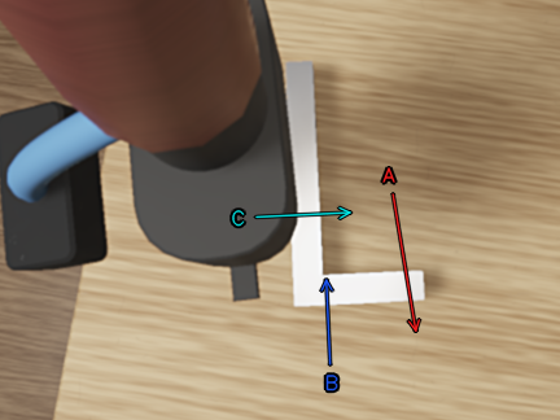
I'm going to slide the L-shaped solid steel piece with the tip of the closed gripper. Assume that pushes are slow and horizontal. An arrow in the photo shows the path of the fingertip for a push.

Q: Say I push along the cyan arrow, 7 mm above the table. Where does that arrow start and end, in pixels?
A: From (255, 217) to (349, 212)

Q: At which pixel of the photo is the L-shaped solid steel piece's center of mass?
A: (323, 212)

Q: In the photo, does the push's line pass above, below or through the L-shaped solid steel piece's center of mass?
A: Through it

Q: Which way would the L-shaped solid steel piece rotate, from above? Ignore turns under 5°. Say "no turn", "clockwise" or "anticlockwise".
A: no turn
